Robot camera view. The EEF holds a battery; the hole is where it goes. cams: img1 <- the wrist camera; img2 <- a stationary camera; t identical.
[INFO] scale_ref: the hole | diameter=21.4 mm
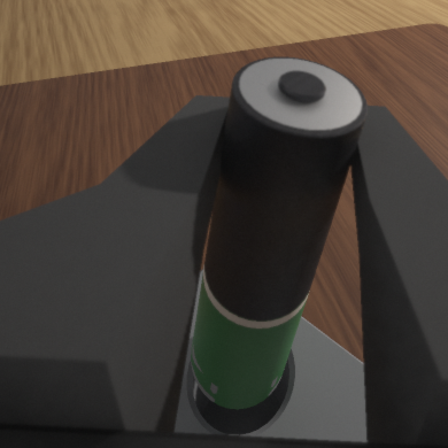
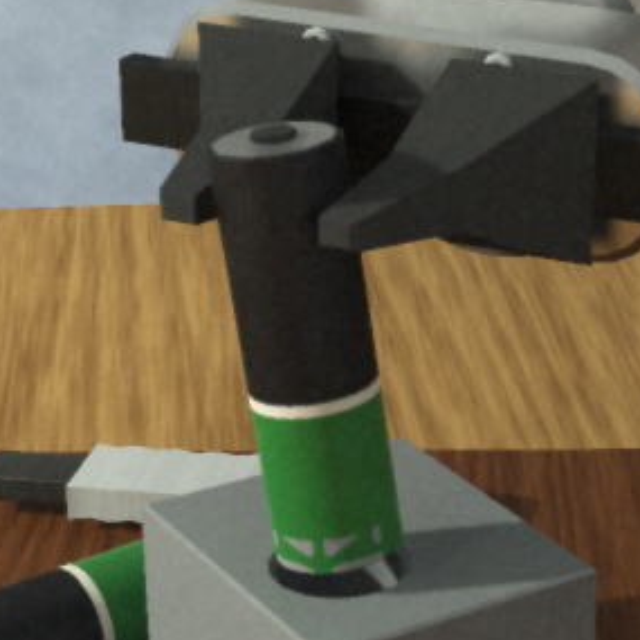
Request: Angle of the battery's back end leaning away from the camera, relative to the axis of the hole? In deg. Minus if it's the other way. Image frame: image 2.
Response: 3
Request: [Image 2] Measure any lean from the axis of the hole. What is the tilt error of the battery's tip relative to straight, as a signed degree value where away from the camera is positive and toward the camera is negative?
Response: -3°
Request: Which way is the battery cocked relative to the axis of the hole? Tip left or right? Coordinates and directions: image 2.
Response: Right
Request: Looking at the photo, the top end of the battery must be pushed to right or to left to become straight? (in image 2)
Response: right
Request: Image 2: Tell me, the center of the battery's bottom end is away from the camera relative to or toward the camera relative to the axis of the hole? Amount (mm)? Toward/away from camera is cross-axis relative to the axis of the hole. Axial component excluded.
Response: Toward, 1.8 mm
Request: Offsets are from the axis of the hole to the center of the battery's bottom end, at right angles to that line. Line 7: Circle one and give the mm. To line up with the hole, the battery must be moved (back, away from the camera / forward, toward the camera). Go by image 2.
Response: Back, away from the camera, 1.8 mm
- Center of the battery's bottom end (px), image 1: (239, 351)
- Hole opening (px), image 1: (241, 370)
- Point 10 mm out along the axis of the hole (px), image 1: (241, 344)
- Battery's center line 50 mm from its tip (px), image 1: (278, 186)
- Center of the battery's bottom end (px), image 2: (340, 546)
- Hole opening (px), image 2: (340, 563)
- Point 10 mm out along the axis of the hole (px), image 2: (339, 509)
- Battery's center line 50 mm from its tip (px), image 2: (294, 261)
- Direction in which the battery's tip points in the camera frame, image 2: [0.08, 0.93, 0.37]
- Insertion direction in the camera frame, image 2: [-0.06, 0.92, 0.39]
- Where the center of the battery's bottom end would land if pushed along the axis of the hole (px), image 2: (340, 568)
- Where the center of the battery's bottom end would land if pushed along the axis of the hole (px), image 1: (239, 362)
